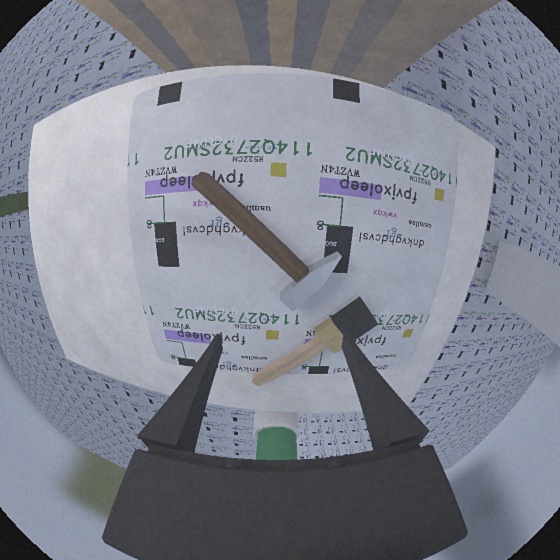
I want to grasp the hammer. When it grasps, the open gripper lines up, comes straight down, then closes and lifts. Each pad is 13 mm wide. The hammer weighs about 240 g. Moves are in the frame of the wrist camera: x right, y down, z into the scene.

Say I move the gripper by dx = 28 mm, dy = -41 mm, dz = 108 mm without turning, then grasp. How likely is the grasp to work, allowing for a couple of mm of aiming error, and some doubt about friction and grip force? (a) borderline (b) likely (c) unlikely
b

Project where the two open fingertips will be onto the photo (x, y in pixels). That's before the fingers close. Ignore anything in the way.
(271, 278) and (341, 277)

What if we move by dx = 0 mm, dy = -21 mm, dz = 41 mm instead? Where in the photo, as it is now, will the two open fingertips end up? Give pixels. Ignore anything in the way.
(233, 302) and (329, 301)

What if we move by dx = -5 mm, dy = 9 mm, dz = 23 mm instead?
(223, 344) and (327, 343)

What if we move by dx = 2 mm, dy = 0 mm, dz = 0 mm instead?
(223, 341) and (344, 339)

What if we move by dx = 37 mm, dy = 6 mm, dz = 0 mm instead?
(278, 351) and (392, 343)

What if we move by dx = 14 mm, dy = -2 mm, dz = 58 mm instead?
(253, 321) and (340, 319)

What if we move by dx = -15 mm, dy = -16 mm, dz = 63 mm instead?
(222, 305) and (307, 304)

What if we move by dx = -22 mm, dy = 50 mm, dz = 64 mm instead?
(218, 370) and (298, 371)

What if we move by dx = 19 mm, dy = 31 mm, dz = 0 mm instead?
(252, 385) and (365, 379)
